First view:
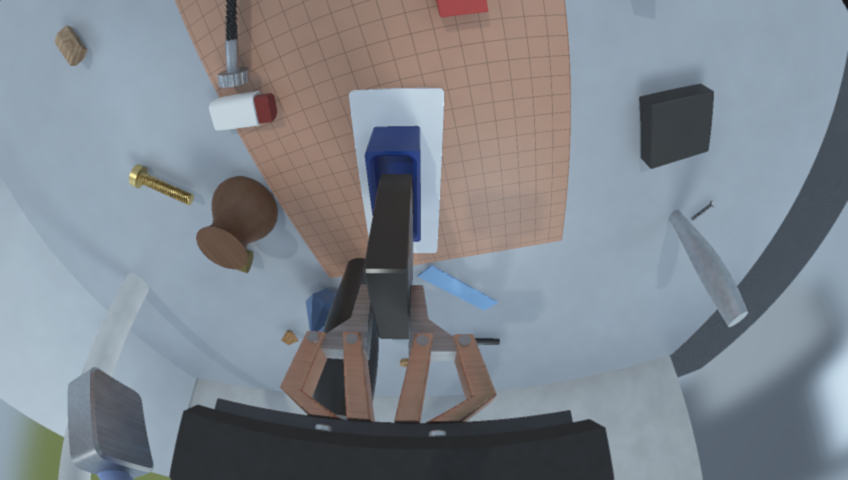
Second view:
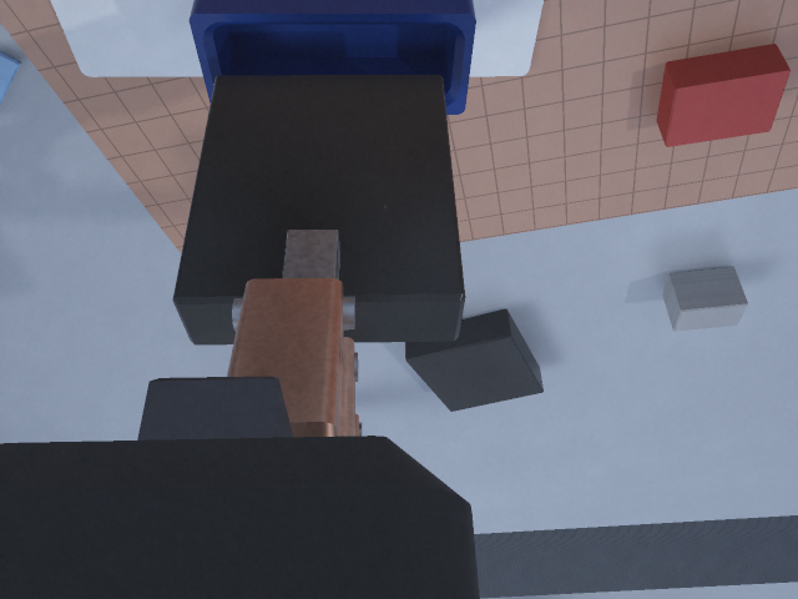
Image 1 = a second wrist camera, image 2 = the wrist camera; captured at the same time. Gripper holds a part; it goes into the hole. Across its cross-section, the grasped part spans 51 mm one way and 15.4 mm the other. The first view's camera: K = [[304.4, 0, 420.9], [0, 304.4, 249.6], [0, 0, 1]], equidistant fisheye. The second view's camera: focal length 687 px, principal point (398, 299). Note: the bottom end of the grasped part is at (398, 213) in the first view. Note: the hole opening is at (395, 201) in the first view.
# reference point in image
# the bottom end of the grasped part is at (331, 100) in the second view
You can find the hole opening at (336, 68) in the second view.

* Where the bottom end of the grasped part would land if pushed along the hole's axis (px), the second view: (332, 75)
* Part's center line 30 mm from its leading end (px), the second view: (327, 195)
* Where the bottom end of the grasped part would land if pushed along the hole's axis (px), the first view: (399, 203)
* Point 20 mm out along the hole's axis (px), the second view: (334, 125)
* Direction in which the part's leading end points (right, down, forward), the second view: [-0.03, -0.82, 0.57]
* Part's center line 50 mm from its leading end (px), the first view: (392, 288)
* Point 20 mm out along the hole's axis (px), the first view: (392, 225)
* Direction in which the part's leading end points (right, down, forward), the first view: [0.00, -0.72, 0.69]
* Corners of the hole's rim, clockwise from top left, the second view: (208, 29), (457, 29), (450, 102), (226, 103)
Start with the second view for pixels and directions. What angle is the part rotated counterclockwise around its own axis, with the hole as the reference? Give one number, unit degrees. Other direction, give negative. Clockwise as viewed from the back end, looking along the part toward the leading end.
0.0
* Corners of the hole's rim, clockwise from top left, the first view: (372, 158), (412, 157), (414, 237), (381, 237)
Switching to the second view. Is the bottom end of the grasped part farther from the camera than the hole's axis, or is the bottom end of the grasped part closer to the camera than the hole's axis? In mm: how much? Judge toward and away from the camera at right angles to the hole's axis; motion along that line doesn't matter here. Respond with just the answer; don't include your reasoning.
Farther, 2.3 mm
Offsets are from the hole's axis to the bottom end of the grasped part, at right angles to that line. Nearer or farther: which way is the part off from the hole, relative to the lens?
Farther
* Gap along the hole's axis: 9.0 mm
